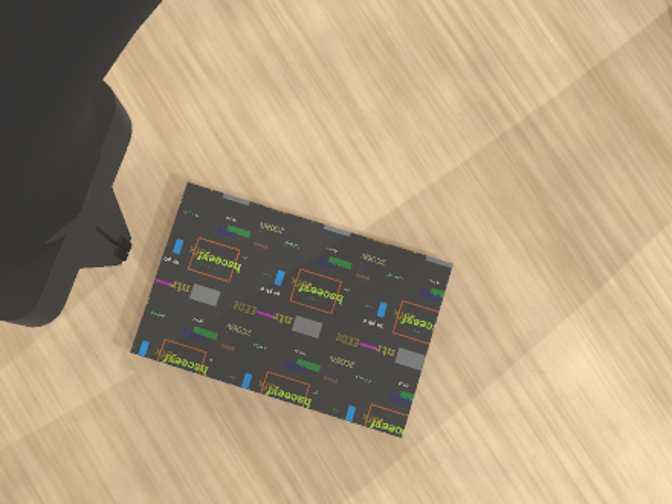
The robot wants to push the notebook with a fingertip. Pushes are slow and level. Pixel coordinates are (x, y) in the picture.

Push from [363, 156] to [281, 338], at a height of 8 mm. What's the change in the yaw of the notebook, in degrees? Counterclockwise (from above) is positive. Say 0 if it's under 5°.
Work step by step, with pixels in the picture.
In the picture, it goes mostly down.
The center of mass is at [293, 308].
The push's line passes through the center of mass.
Pushing down, through the center of mass, slides it with almost no turn.
Answer: 0
